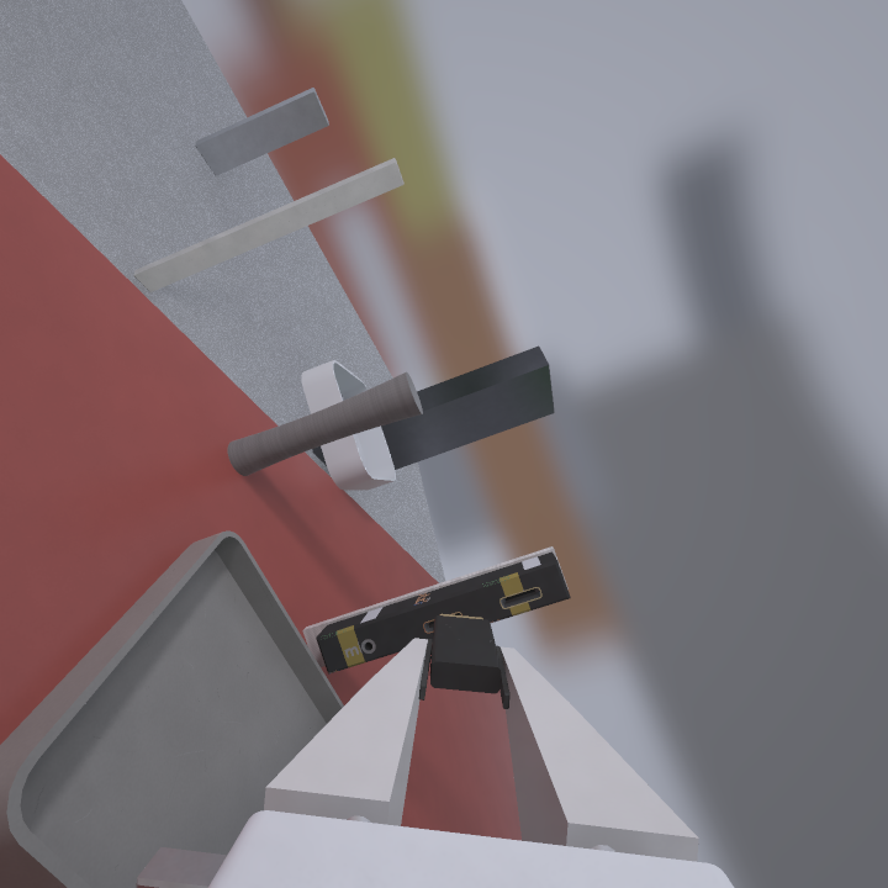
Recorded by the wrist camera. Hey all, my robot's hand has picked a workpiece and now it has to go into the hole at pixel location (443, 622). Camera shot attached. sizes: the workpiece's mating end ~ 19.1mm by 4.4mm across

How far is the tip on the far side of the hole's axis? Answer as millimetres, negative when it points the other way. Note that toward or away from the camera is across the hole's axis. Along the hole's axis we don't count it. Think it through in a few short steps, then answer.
Tip at x=461, y=620, hole at x=443, y=622
Gap along the axis ≈ 28.8 mm
Pushed straight in, it lands at x=464, y=597
Its miss has a component of 29.3 px nearer to the camera
Scale that way ≈ 2.01 px/mm
Offset = 29.3 / 2.01 = 14.6 mm
Answer: -14.6

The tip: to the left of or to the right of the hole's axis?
right

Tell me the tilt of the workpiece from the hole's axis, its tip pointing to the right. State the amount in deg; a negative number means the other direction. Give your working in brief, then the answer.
Tip at x=461, y=620
30 mm back along its center line: x=463, y=651
If it were straight, that would be at x=456, y=653
The difference has a component of 7.2 px to the right
At about 2.81 px/mm, that's 7.2 / 2.81 = 2.6 mm
Its tail end leans asin(2.6 / 30) = 5° that way, so its tip points to the left
Answer: -5

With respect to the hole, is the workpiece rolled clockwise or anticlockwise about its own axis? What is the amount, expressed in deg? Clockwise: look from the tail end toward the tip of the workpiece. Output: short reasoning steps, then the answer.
Across its tip, its midline runs from x=438, y=618 to x=483, y=622
Matched to the hole, that would run from x=440, y=628 to x=482, y=613
So it's rolled about 25° clockwise
Answer: 25° clockwise

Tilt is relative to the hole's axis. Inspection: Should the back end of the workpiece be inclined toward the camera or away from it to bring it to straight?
The back end should be inclined 2° away from the camera.

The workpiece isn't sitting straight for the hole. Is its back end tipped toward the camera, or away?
Toward
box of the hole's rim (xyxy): [424, 613, 462, 632]
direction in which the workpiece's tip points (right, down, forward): [0.01, 0.01, 1.00]
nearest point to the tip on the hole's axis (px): x=436, y=649
